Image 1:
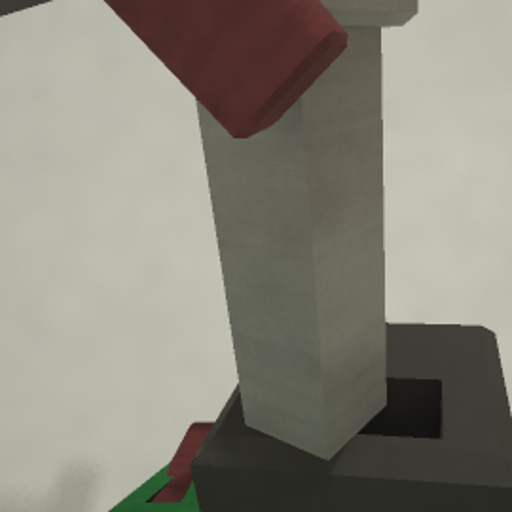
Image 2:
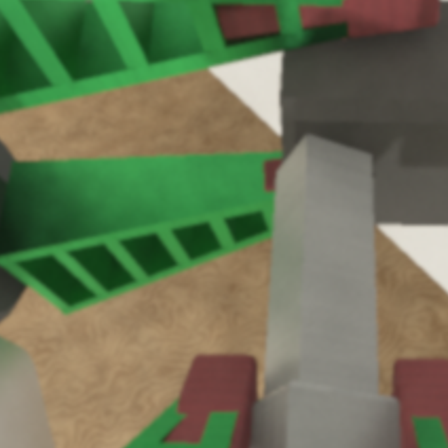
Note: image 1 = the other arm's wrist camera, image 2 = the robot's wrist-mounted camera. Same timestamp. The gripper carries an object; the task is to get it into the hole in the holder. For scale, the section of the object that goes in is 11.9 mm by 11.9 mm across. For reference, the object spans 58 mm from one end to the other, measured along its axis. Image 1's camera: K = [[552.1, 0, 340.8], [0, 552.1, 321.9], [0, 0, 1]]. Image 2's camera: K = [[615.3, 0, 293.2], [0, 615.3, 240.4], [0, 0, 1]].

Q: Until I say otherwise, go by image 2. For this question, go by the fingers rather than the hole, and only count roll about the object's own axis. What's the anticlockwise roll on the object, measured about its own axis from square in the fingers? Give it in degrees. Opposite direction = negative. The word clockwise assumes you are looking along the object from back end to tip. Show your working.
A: Across its tip, its midline runs from [291, 153] to [353, 173]
Square in the fingers, that would run from [287, 163] to [358, 164]
So it's rolled about 28° clockwise
So: -28
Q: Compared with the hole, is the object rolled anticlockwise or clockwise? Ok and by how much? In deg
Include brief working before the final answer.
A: Across its tip, its midline runs from [291, 153] to [353, 173]
Matched to the hole, that would run from [287, 163] to [358, 164]
So it's rolled about 26° clockwise
So: 26° clockwise
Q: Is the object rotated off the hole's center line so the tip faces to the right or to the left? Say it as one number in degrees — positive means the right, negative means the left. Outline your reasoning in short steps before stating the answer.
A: Tip at [323, 163]
30 mm back along its center line: [320, 331]
If it were straight, that would be at [320, 331]
The difference has a component of 0.0 px to the left
At about 6.83 px/mm, that's 0.0 / 6.83 = 0.0 mm
Its back end leans asin(0.0 / 30) = 0° that way
So: 0
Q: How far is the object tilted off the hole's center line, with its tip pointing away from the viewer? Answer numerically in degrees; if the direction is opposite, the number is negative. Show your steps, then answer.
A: Tip at [323, 163]
30 mm back along its center line: [320, 331]
If it were straight, that would be at [320, 331]
The difference has a component of 0.0 px away from the viewer
At about 2.37 px/mm, that's 0.0 / 2.37 = 0.0 mm
Its back end leans asin(0.0 / 30) = 0° that way
So: 0
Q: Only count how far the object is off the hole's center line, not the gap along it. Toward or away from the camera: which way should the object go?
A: Away from the camera
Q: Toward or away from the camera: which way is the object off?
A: Toward the camera
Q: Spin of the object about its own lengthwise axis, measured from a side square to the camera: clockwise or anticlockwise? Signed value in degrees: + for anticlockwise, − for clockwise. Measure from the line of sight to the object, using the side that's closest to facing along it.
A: -27
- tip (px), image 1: [317, 414]
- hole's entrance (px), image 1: [391, 404]
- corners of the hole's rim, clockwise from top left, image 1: [348, 375], [442, 379], [442, 439], [333, 432]
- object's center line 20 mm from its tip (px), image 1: [304, 253]
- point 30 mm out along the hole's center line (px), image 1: [388, 147]
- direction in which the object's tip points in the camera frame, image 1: [0.05, 0.90, 0.44]
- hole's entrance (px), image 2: [338, 190]
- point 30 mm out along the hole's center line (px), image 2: [337, 349]
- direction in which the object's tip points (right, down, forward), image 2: [0.04, -0.88, 0.47]
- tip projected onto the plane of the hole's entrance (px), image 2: [323, 163]
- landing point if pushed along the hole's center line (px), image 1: [317, 415]
